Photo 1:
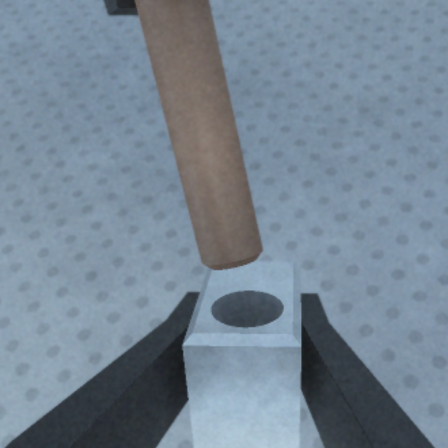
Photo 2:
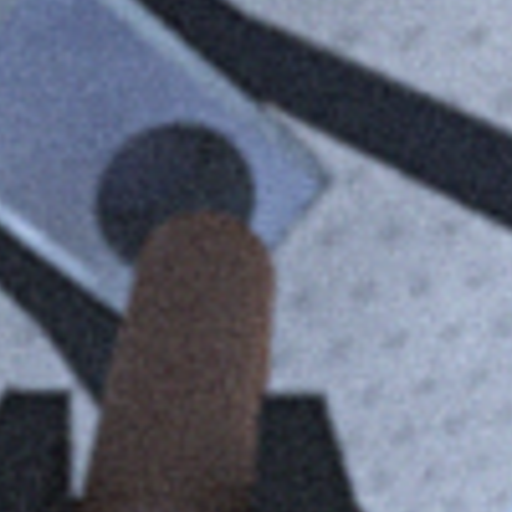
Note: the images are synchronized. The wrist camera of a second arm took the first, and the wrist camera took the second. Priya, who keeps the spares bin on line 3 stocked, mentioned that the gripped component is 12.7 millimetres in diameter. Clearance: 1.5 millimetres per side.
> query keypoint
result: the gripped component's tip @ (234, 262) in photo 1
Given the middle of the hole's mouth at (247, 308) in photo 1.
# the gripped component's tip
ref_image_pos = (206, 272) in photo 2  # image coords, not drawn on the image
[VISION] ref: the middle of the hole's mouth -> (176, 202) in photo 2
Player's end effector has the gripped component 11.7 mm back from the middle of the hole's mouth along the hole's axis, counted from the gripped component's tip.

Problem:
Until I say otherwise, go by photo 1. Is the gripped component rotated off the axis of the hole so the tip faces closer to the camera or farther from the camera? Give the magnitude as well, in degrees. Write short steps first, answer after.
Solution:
If it were straight, the gripped component would be seen about 64° from end-on
It's seen about 79° from end-on
Its rear end leans 79 - 64 = 15° farther from the camera, so its tip points closer to the camera
Answer: 15° closer
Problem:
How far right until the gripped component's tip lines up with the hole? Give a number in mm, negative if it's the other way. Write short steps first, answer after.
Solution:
Tip at (234, 262), hole at (247, 308)
Gap along the axis ≈ 11.7 mm
Pushed straight in, it lands at (236, 312)
Its miss has a component of 11.1 px left
Scale that way ≈ 4.66 px/mm
Offset = 11.1 / 4.66 = 2.4 mm
Answer: 2.4
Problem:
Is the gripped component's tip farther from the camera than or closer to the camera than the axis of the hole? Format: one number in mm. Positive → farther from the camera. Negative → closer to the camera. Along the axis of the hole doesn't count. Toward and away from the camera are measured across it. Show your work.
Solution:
Photo 1: tip at (234, 262), hole at (247, 308)
Photo 2: tip at (206, 272), hole at (176, 202)
Let g be the gap along the axis, d the offset away from photo 1's camera, and s the offset to the right in photo 1
s ≈ -2.4 mm
In photo 1 it looks 9.2 mm out along the axis: 0.86 g + 0.51 d + 0.01 s = 9.2
In photo 2 it looks 6.6 mm out along the axis: 0.38 g - 0.87 d - 0.3 s = 6.6
Solving: g = 11.7 mm, d = -1.6 mm
Answer: -1.6
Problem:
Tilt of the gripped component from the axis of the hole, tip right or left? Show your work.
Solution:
Tip at (234, 262)
30 mm back along its center line: (197, 107)
If it were straight, that would be at (226, 106)
The difference has a component of 30.5 px left
At about 5.63 px/mm, that's 30.5 / 5.63 = 5.4 mm
Its rear end leans asin(5.4 / 30) = 10° that way, so its tip points right
Answer: Right
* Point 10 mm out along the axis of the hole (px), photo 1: (246, 266)
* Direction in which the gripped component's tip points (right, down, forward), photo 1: [0.19, 0.93, 0.30]
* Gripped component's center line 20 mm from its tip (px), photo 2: (193, 358)
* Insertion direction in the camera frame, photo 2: [-0.31, -0.41, 0.86]
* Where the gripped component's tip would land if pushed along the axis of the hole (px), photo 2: (176, 231)
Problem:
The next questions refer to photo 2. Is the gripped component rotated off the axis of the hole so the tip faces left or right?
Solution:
Right
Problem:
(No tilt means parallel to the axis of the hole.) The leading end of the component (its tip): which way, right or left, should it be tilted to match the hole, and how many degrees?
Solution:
Left, 17°
